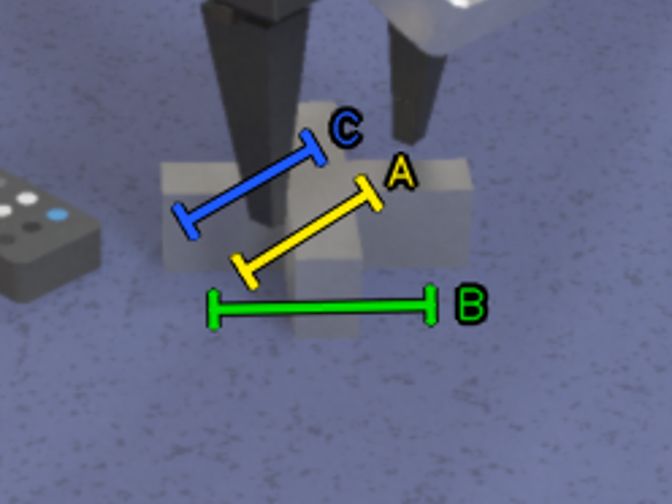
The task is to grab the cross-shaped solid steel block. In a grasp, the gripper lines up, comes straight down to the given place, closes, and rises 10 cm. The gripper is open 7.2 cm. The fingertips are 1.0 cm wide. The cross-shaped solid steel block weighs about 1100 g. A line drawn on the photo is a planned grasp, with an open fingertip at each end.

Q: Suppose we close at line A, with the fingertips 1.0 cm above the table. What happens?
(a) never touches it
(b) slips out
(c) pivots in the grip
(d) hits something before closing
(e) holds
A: e
